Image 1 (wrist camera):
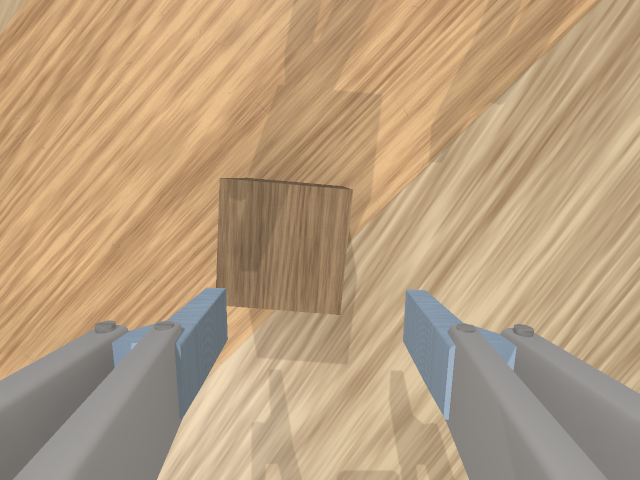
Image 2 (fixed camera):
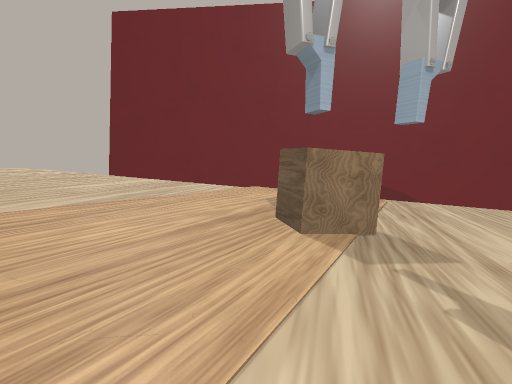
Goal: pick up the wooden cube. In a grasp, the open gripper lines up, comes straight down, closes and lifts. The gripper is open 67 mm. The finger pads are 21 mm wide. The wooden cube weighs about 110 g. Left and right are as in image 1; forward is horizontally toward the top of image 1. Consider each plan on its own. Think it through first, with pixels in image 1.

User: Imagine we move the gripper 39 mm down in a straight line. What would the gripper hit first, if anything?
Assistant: Path of the gripper's tip: [315, 315] to [316, 283]
Height above the table: 80 mm to 41 mm
After 24 mm, a finger hits the wooden cube at [239, 271].
Answer: The wooden cube

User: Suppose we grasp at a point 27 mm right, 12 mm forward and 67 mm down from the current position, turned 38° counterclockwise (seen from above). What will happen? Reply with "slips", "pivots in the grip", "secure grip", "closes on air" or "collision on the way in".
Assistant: Open fingertips: [317, 282] and [412, 210]
Their height above the table: 12 mm
Way in: a finger hits the wooden cube at [303, 294].
Answer: collision on the way in

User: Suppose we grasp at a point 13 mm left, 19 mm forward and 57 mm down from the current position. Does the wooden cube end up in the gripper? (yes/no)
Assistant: Open fingertips: [228, 237] and [354, 238]
Their height above the table: 23 mm
Way in: clear.
The fingers overlap it by 33 mm from their tips.
Width at the pads: 57 mm
Once gripped, the pads press on it head-on.
Weight: about 110 g
Center of mass: [287, 237], 1 mm horizontally from the middle of where it's gripped
The pads can hold that.
Answer: yes
